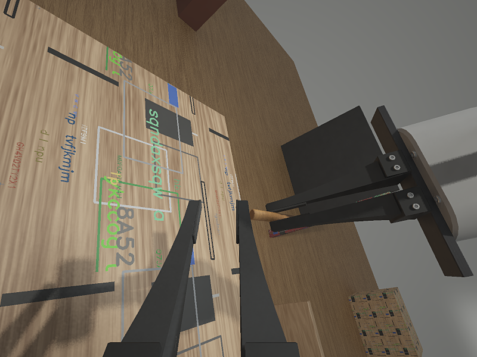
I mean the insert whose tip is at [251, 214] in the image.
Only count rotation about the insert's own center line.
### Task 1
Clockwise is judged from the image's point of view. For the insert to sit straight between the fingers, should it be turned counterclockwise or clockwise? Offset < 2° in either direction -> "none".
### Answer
counterclockwise
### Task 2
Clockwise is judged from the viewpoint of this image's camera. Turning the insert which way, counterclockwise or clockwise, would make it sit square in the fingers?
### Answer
counterclockwise
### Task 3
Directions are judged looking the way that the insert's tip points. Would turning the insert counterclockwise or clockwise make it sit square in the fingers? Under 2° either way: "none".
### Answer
clockwise
